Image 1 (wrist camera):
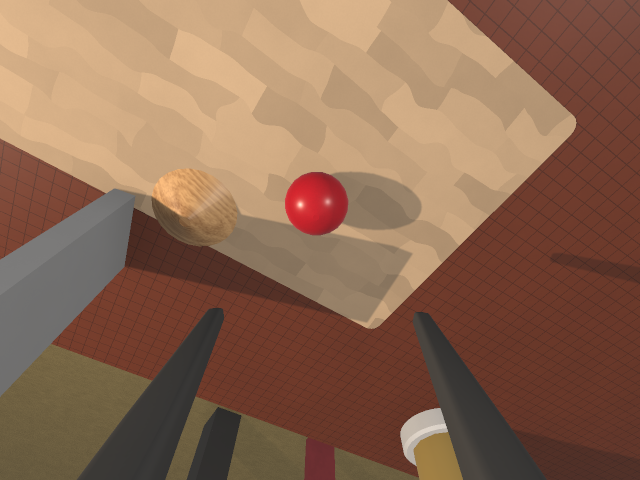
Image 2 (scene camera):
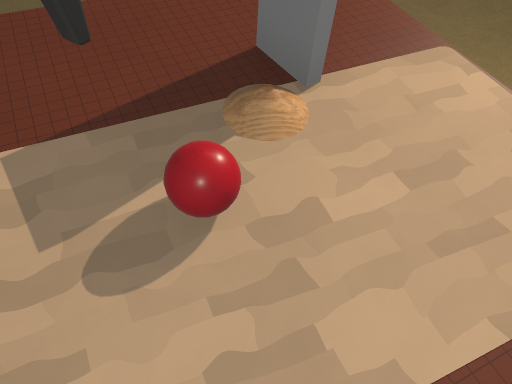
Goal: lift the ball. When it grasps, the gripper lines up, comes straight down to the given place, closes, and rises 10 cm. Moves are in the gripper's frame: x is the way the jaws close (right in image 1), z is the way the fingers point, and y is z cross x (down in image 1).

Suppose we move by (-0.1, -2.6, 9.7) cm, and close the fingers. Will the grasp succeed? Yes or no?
No
